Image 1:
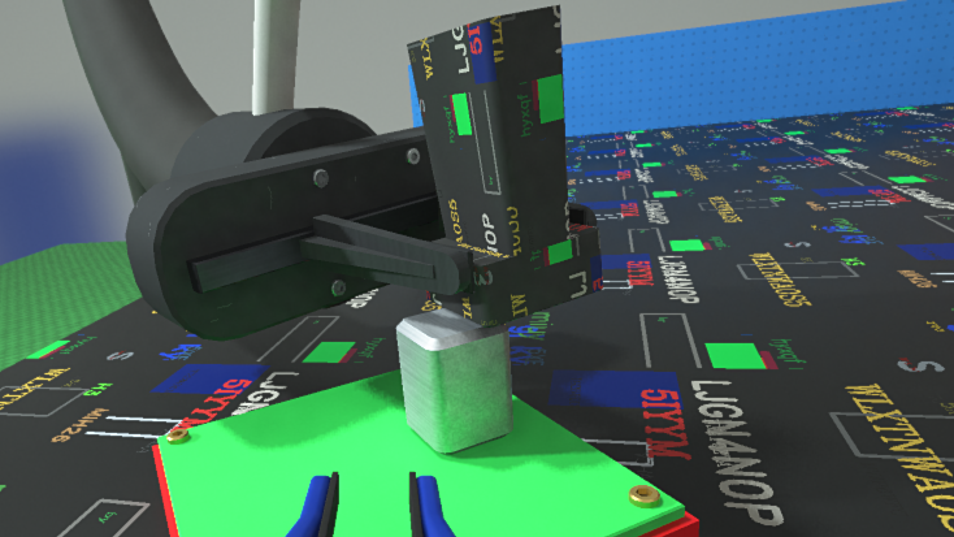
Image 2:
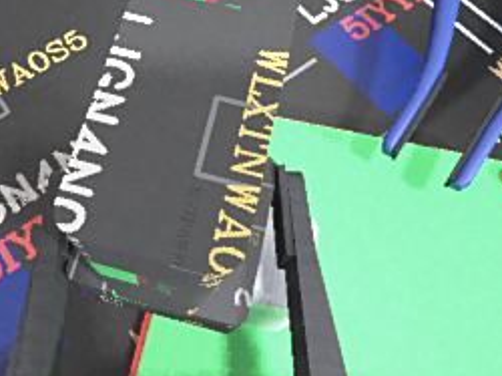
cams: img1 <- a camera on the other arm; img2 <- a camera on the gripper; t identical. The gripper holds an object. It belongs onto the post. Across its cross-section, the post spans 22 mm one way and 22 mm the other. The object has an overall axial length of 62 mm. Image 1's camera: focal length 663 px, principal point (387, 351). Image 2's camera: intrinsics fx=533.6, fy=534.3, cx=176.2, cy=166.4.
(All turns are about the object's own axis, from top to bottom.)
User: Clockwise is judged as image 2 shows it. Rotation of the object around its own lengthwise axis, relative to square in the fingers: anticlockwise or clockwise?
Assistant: Clockwise
